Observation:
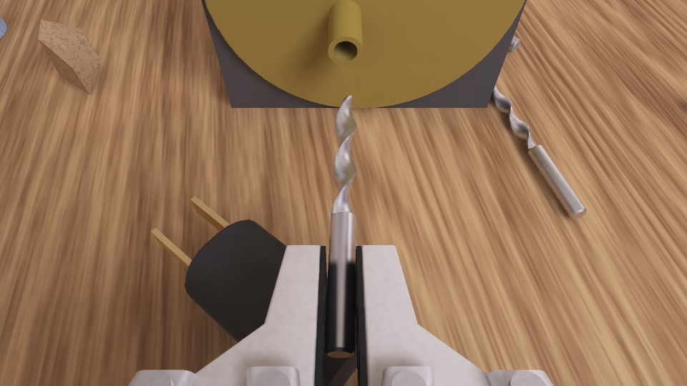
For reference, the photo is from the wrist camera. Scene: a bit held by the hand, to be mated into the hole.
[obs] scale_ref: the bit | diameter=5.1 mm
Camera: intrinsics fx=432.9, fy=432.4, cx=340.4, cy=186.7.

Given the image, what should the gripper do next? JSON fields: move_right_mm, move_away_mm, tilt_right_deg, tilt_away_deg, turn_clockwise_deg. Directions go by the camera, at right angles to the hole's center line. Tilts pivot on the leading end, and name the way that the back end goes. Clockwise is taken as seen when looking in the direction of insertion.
{"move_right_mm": -0.2, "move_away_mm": -0.6, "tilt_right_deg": 2, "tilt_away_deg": 0, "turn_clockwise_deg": 0}
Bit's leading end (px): (346, 102)
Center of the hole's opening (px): (345, 51)
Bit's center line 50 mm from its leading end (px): (340, 303)
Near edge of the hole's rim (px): (345, 41)
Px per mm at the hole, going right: 3.8
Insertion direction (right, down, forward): [0.00, -0.81, 0.59]
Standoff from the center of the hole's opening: 18.8 mm
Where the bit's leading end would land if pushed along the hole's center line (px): (346, 53)
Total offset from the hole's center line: 0.7 mm
